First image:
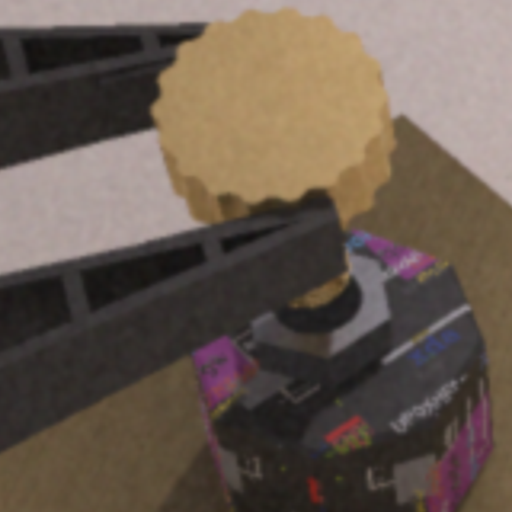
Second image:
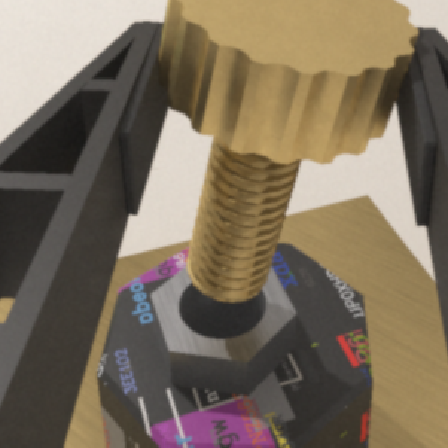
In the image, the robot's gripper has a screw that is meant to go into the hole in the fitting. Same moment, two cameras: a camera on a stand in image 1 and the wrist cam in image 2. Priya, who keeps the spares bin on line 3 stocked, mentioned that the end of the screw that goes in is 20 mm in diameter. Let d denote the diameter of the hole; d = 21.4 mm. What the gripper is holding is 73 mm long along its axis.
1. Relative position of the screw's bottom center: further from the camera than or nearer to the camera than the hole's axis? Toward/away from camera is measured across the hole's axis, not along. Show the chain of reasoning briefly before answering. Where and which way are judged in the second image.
The second image: bottom at (226, 269), hole at (222, 303)
The first image: bottom at (307, 271), hole at (317, 299)
Let g be the gap along the axis, d the offset away from the second image's camera, and s the offset to the right in the second image
s ≈ 1.2 mm
In the second image it looks 7.4 mm out along the axis: 0.7 g + 0.71 d = 7.4
In the first image it looks -1.2 mm across the axis (right is positive): 0.97 d + 0.25 s = -1.2
Solving: g = 12.1 mm, d = -1.5 mm
Answer: nearer
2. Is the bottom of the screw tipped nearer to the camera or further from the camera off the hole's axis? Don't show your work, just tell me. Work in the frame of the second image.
further
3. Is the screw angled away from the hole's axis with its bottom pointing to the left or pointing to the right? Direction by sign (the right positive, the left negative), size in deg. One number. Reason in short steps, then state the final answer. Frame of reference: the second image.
Bottom at (226, 269)
50 mm back along its center line: (270, 99)
If it were straight, that would be at (221, 85)
The difference has a component of 48.0 px to the right
At about 4.85 px/mm, that's 48.0 / 4.85 = 9.9 mm
Its rear end leans asin(9.9 / 50) = 11° that way, so its bottom points to the left
Answer: -11
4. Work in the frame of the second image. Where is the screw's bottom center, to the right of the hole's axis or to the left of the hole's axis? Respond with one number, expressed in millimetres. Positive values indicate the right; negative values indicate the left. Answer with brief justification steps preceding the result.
Bottom at (226, 269), hole at (222, 303)
Gap along the axis ≈ 12.2 mm
Pushed straight in, it lands at (227, 308)
Its miss has a component of 5.0 px to the right
Scale that way ≈ 4.15 px/mm
Offset = 5.0 / 4.15 = 1.2 mm
Answer: 1.2
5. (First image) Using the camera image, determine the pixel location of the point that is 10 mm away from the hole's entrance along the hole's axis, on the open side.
(313, 271)
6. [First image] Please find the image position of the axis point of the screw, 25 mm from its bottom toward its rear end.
(296, 217)
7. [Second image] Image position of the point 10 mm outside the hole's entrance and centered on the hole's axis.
(221, 272)
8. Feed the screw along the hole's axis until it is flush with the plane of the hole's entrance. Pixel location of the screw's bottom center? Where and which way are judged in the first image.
(312, 305)
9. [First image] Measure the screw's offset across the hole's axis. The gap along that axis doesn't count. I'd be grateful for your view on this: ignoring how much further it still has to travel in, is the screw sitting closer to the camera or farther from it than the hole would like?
closer
